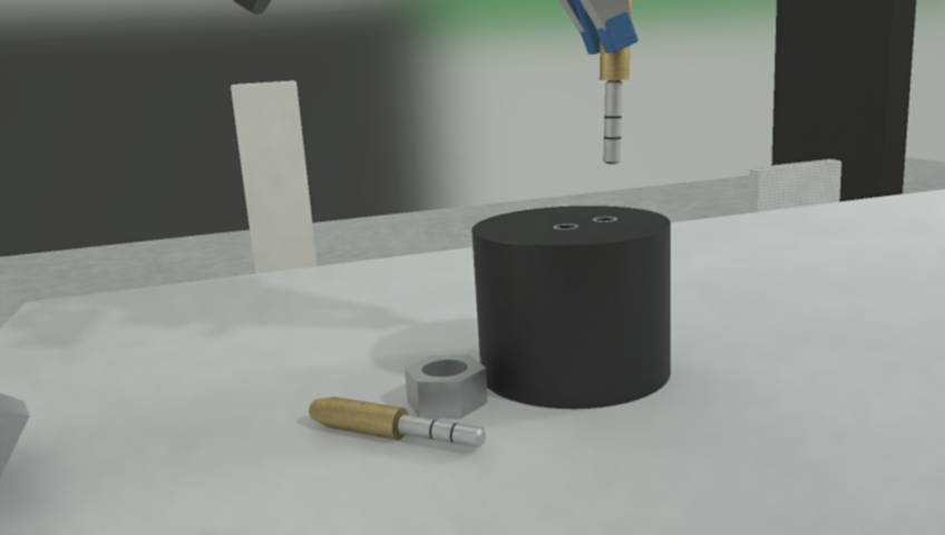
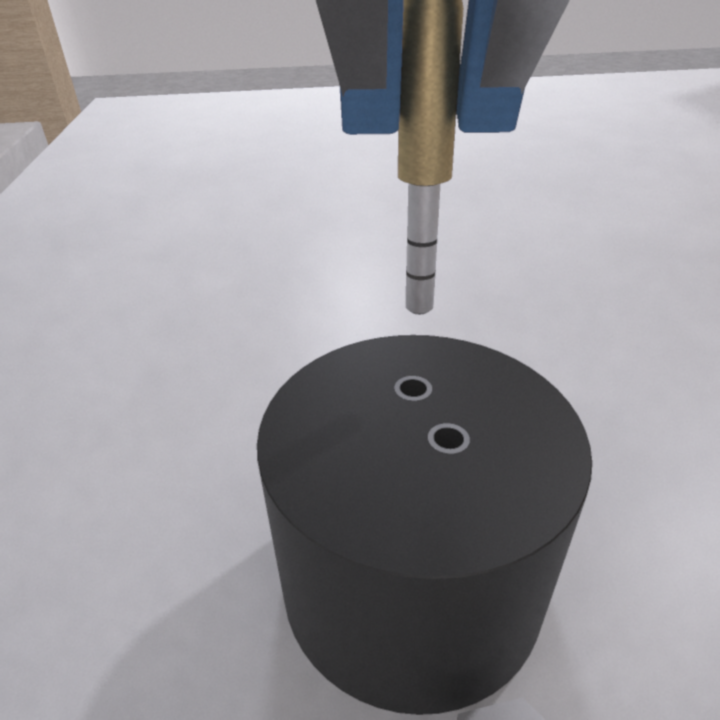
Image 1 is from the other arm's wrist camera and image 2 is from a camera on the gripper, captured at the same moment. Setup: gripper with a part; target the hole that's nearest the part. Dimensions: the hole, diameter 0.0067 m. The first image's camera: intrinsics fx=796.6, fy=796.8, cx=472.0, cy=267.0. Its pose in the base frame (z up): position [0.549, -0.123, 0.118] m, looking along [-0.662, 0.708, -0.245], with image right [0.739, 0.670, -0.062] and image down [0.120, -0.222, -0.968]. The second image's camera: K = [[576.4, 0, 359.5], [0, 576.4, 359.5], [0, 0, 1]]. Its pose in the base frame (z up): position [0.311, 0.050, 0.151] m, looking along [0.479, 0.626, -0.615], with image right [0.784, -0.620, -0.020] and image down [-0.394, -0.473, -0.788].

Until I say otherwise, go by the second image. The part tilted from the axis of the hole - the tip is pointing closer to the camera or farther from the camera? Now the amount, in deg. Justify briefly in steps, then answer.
Tip at [419, 309]
50 mm back along its center line: [429, 62]
If it were straight, that would be at [431, 64]
The difference has a component of 3.1 px farther from the camera
At about 1.22 px/mm, that's 3.1 / 1.22 = 2.5 mm
Its tail end leans asin(2.5 / 50) = 3° that way, so its tip points closer to the camera
So: closer, 3°
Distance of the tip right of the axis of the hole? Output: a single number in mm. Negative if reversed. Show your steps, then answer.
Tip at [419, 309], hole at [413, 388]
Gap along the axis ≈ 20.9 mm
Pushed straight in, it lands at [415, 380]
Its miss has a component of 1.9 px right
Scale that way ≈ 4.09 px/mm
Offset = 1.9 / 4.09 = 0.5 mm
So: 0.5
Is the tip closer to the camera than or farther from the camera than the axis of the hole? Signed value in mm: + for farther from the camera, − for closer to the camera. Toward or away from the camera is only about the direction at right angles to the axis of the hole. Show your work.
The second image: tip at [419, 309], hole at [413, 388]
The first image: tip at [611, 163], hole at [605, 219]
Let g be the gap along the axis, d the offset away from the second image's camera, and s the offset to the right in the second image
s ≈ 0.5 mm
In the second image it looks 17.7 mm out along the axis: 0.76 g + 0.65 d = 17.7
In the first image it looks 2.9 mm across the axis (right is positive): 0.98 d + 0.21 s = 2.9
Solving: g = 20.9 mm, d = 2.9 mm
So: 2.9
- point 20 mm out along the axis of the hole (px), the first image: [603, 166]
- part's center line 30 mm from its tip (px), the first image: [614, 80]
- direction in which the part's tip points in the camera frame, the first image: [0.01, 0.97, 0.23]
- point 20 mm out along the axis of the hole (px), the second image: [416, 319]
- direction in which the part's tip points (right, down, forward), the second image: [0.02, 0.82, 0.57]
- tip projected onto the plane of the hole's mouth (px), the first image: [612, 219]
